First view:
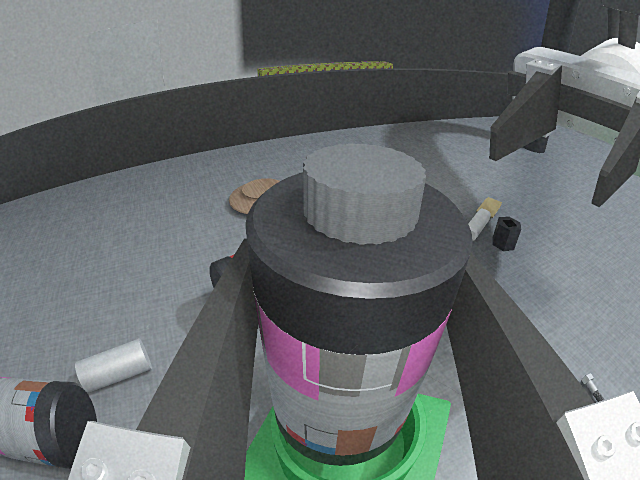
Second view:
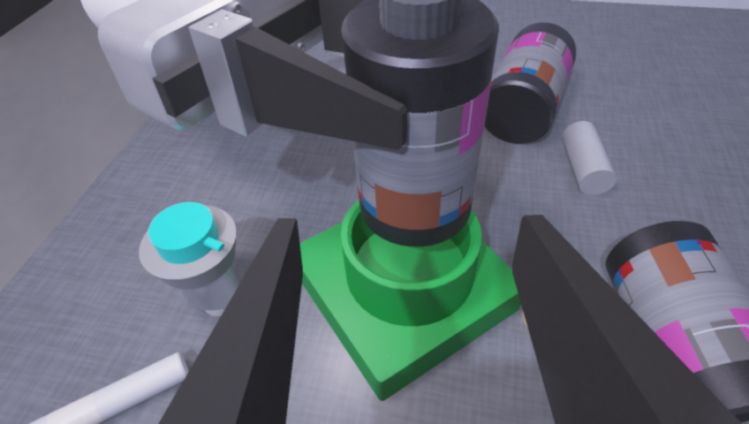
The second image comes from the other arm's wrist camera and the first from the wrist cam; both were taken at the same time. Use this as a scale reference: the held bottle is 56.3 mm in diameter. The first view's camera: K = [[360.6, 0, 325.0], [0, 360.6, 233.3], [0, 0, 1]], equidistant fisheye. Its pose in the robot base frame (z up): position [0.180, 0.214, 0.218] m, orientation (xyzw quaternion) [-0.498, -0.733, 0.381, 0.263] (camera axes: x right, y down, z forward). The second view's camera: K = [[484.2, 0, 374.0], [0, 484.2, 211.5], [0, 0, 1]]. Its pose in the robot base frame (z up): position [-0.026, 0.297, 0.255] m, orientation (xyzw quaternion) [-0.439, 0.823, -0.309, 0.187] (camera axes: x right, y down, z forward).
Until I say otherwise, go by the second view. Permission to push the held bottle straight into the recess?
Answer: No. Move the held bottle 4.8 mm towards the camera. Then slide it straight in.
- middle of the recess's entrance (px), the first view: (349, 419)
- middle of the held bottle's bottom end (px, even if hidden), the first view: (340, 407)
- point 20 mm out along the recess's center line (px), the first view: (352, 399)
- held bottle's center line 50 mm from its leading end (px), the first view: (348, 337)
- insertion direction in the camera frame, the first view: [-0.01, 0.82, 0.57]
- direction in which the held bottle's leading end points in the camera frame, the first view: [-0.02, 0.82, 0.57]
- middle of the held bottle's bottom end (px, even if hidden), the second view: (415, 205)
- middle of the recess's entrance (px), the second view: (410, 230)
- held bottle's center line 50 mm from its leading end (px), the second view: (416, 127)
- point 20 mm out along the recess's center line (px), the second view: (411, 204)
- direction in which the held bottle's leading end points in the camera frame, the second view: [0.05, 0.66, 0.75]
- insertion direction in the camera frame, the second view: [0.04, 0.67, 0.74]
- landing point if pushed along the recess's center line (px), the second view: (414, 223)
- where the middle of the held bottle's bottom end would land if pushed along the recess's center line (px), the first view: (338, 421)
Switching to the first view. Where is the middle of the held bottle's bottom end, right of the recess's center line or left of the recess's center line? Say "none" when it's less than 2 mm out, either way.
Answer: left
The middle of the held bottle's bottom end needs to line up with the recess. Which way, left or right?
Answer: right
